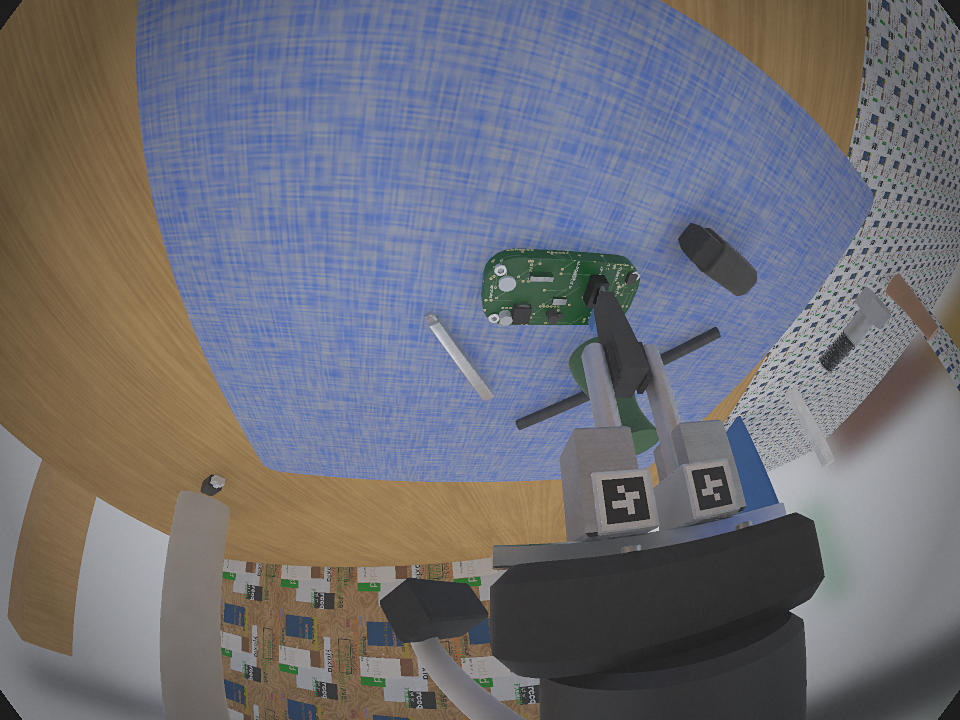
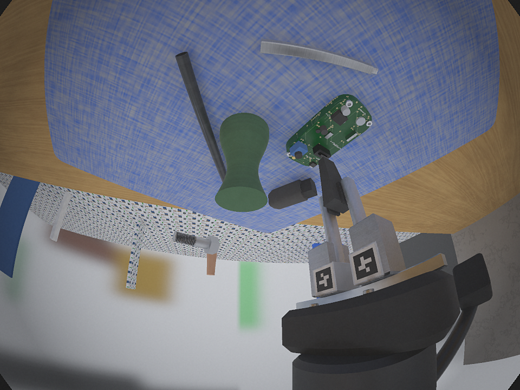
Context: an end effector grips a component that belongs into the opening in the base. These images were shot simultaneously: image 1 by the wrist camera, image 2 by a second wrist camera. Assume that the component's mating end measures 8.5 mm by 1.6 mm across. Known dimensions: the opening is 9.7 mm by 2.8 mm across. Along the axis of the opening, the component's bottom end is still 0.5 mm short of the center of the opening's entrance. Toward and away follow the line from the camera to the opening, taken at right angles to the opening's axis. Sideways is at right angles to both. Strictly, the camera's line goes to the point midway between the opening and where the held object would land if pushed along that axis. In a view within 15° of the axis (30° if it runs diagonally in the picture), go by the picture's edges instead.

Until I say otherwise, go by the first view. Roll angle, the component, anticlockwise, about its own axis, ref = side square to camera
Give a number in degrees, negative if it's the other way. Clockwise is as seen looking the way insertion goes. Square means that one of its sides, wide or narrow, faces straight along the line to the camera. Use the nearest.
-27.2
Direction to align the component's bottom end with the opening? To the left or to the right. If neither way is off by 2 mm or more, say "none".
none
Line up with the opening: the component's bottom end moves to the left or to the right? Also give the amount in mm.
Left, 1.5 mm
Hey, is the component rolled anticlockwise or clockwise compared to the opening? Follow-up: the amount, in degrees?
Anticlockwise, 4.7 degrees
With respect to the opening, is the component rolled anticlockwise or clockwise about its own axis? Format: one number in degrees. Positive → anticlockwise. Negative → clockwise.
4.7
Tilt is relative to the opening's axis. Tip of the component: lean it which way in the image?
Left
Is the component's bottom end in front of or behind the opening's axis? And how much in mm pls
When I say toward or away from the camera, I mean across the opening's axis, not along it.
In front, 1.6 mm
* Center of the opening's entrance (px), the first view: (598, 296)
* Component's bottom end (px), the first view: (600, 292)
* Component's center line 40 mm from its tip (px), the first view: (623, 369)
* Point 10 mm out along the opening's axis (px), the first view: (606, 311)
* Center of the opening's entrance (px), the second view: (322, 155)
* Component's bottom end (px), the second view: (324, 157)
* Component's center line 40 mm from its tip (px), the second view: (337, 198)
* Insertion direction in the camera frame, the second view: [-0.01, -0.87, 0.50]
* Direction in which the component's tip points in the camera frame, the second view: [0.00, -0.80, 0.60]
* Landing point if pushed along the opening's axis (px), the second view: (324, 156)
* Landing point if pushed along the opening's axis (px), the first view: (600, 292)
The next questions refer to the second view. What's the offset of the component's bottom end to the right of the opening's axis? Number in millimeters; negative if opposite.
1.0
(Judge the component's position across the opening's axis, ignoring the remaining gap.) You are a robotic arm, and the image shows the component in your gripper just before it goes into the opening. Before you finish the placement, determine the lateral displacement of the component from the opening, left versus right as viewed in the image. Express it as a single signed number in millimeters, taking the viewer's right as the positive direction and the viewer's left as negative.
+1.0 mm
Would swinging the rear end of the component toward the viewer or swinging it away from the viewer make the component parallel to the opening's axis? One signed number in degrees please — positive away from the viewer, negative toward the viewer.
6.8
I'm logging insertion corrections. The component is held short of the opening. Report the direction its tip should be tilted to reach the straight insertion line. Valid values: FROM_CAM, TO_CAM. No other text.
TO_CAM
